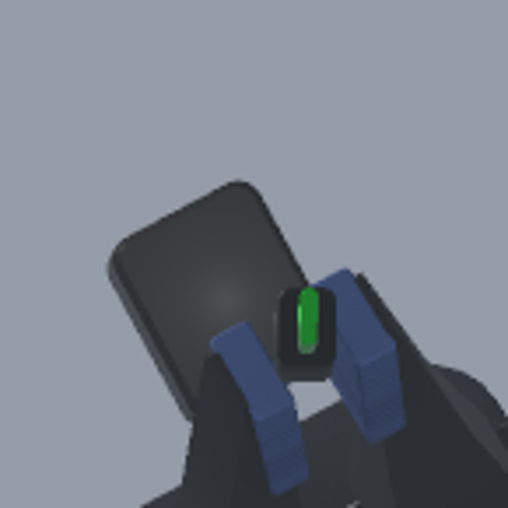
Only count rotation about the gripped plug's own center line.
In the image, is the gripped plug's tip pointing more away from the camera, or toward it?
toward
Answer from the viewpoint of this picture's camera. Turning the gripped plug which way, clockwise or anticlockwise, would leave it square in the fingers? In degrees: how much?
30° anticlockwise
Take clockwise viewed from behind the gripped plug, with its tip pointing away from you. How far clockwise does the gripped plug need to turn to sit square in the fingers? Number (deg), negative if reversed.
30
